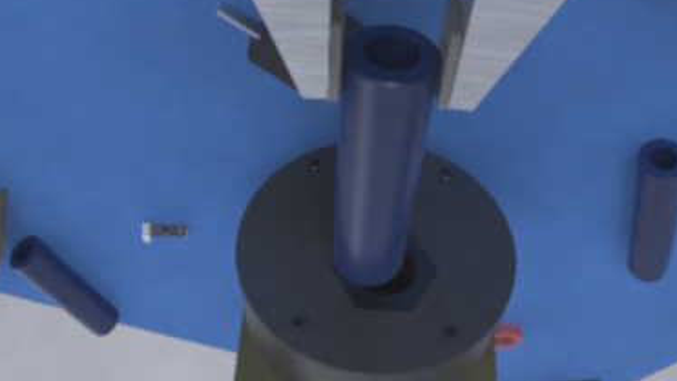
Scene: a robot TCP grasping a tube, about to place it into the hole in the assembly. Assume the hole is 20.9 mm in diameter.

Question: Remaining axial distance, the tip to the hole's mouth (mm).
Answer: 17.4 mm

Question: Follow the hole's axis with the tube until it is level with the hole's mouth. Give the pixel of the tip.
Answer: (364,285)

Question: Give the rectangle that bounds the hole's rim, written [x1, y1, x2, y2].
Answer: [353, 241, 416, 295]

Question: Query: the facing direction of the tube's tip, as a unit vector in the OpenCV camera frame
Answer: [-0.07, 0.45, 0.89]

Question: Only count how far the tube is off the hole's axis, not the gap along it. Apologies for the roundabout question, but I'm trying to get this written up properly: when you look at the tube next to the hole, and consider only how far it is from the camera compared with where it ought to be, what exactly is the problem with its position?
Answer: It's too close to the camera

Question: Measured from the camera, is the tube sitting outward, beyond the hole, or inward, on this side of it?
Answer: Inward

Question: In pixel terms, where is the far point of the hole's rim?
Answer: (388,241)

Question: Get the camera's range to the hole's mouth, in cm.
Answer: 21.9 cm

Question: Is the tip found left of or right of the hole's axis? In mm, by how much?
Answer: left, 5.8 mm

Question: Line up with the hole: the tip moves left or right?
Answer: right

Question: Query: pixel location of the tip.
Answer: (368,255)

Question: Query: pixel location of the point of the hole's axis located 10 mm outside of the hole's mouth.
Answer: (387,250)

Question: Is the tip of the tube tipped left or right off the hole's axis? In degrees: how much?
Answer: 0°

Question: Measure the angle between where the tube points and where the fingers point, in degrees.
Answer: 0°

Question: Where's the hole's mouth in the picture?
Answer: (385,267)

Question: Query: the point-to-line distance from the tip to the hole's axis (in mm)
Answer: 9.7 mm
